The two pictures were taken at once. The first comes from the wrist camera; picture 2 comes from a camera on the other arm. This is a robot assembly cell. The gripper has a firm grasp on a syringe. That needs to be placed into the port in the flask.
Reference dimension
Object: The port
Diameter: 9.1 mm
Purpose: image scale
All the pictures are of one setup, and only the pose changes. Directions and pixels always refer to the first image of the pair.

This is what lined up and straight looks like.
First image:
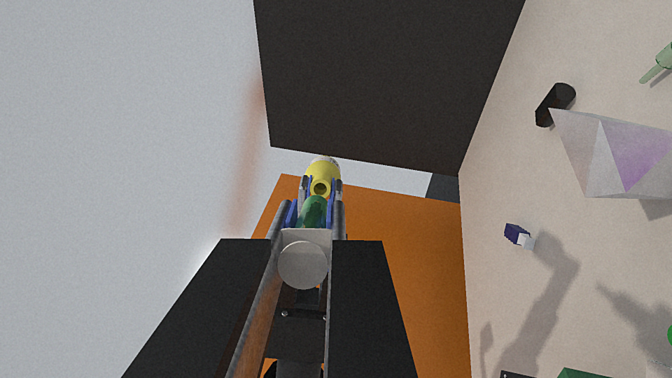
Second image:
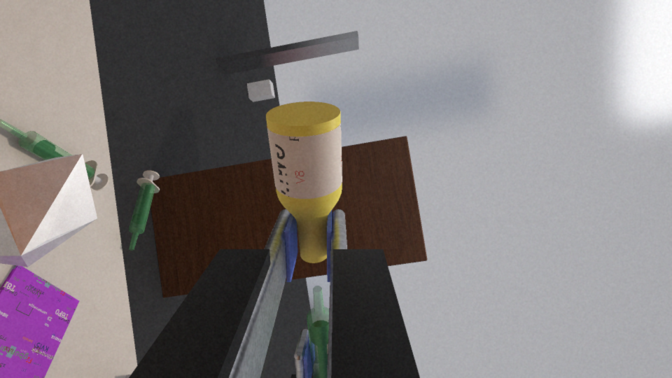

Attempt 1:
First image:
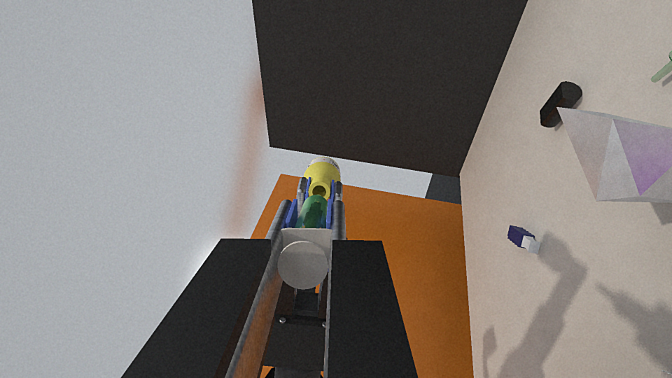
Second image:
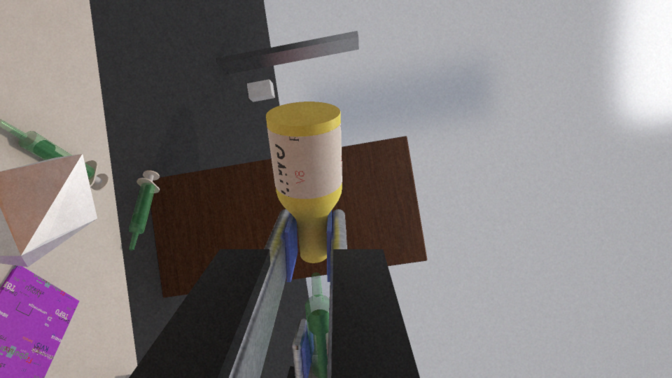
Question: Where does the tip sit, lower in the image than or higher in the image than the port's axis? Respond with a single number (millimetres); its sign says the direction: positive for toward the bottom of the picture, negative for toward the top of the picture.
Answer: 0.4
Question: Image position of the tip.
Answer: (318, 198)
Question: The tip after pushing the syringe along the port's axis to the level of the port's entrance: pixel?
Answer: (319, 192)

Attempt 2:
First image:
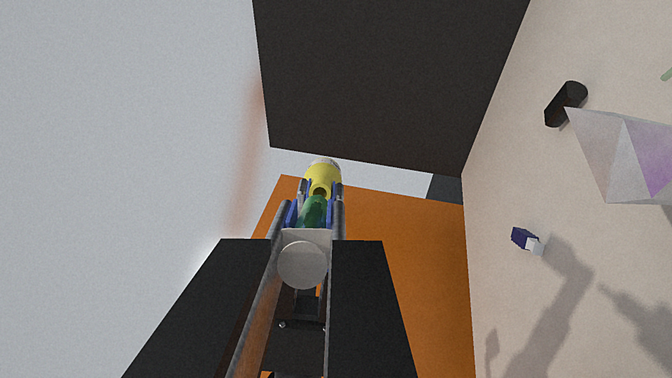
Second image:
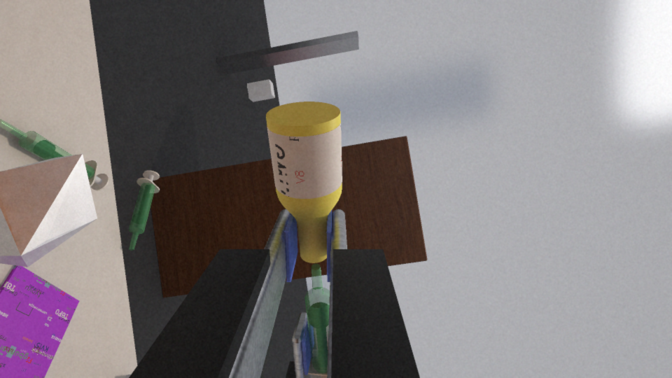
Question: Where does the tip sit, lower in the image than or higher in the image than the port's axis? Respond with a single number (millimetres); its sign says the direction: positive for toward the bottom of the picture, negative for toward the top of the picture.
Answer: 0.6
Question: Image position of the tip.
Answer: (318, 198)
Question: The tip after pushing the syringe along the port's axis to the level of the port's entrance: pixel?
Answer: (319, 194)

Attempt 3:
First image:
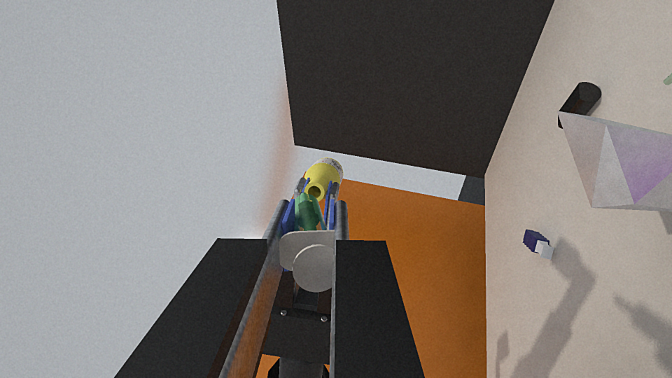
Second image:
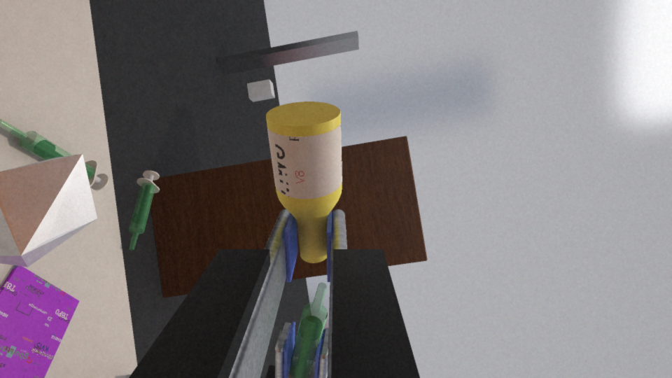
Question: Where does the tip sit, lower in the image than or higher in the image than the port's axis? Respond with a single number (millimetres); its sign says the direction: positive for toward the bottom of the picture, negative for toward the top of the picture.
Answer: -4.0
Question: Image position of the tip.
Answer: (303, 195)
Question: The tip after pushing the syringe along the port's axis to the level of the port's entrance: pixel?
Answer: (311, 186)

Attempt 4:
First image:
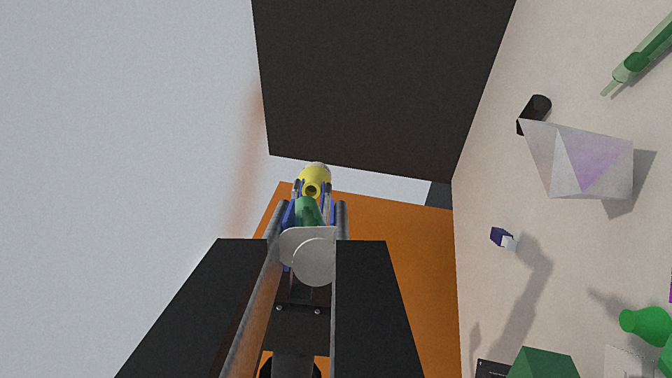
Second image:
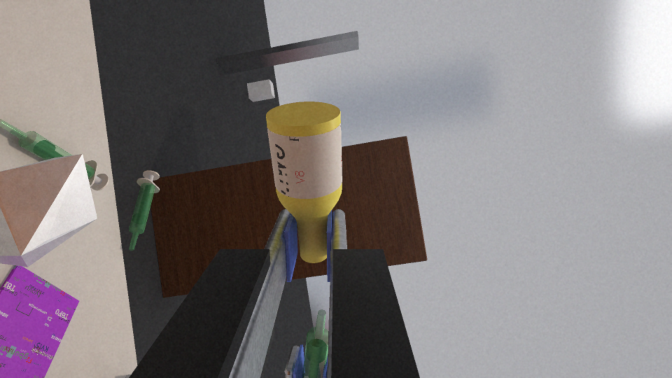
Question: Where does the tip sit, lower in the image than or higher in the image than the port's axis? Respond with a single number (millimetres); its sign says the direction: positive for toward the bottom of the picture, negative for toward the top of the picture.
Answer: -4.7
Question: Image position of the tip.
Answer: (303, 199)
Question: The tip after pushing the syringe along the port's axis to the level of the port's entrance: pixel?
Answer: (310, 185)
